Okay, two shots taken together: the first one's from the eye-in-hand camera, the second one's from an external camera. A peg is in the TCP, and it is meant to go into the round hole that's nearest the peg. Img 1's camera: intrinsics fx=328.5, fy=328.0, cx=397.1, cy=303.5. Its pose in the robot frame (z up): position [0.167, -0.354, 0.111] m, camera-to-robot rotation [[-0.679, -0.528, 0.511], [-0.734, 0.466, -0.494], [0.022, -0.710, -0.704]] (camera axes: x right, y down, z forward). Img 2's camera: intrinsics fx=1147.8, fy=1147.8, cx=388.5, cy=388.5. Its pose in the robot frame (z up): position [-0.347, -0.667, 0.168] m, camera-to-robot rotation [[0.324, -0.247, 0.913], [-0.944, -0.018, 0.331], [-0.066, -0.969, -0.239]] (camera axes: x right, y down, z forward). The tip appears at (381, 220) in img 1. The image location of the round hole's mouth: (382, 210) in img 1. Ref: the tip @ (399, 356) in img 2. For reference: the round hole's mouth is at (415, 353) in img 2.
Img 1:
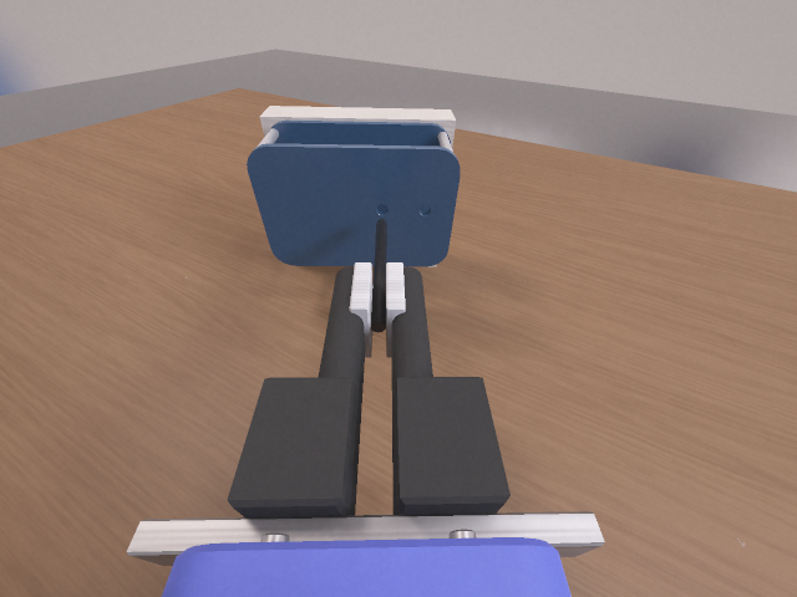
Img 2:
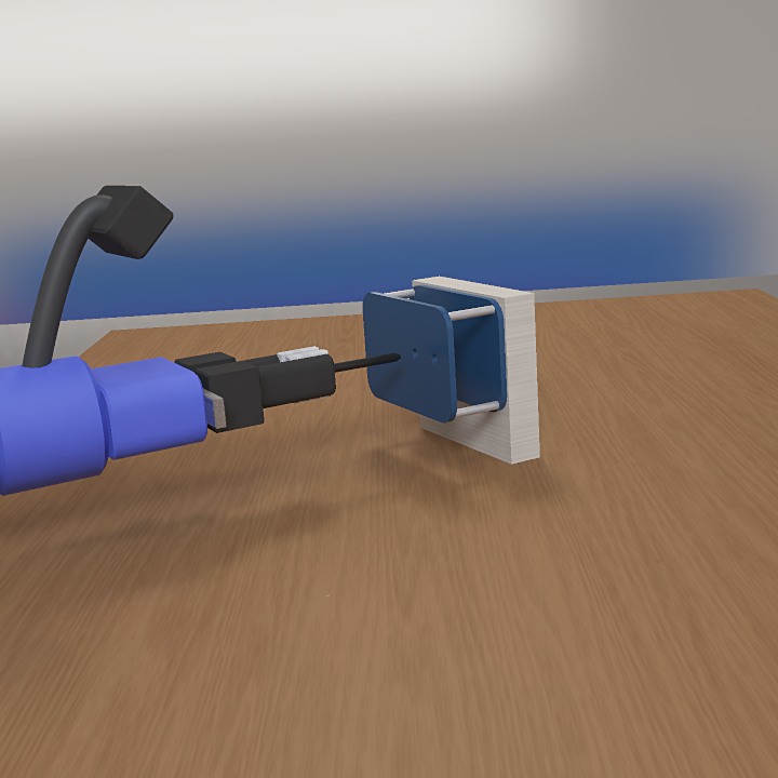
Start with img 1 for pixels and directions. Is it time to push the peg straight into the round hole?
Yes. It's lined up and straight, so slide it straight in.
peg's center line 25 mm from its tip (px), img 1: (380, 249)
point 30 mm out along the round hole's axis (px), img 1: (381, 242)
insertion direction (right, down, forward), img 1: [-0.02, -0.70, 0.71]
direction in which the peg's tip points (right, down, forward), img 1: [-0.02, -0.70, 0.71]
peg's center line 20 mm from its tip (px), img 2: (369, 361)
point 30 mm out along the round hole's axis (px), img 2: (370, 361)
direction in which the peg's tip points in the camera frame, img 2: [0.87, -0.17, 0.46]
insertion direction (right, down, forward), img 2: [0.87, -0.17, 0.46]
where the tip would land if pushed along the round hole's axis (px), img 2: (415, 353)
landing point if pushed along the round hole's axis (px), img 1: (382, 210)
